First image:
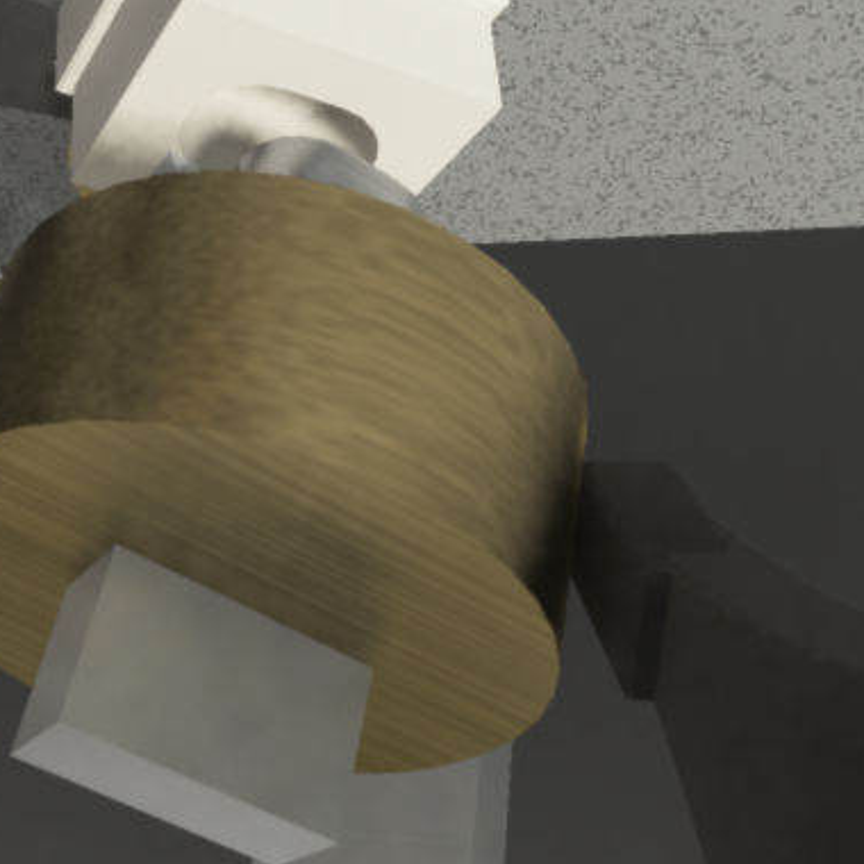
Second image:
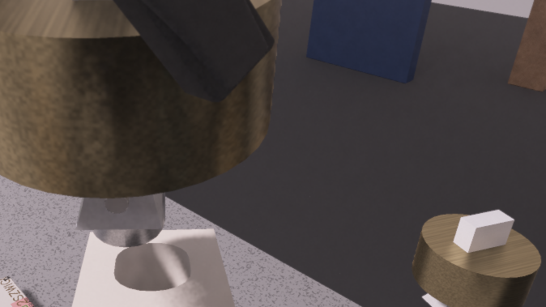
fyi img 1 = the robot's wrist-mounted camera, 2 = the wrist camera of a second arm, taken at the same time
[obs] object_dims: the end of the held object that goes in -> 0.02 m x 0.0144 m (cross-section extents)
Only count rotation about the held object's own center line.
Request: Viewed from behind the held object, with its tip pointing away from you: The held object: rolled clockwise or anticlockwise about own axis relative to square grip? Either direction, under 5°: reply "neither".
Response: Clockwise
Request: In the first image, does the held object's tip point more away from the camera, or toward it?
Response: Away
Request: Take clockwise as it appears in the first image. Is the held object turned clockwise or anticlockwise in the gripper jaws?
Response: Clockwise
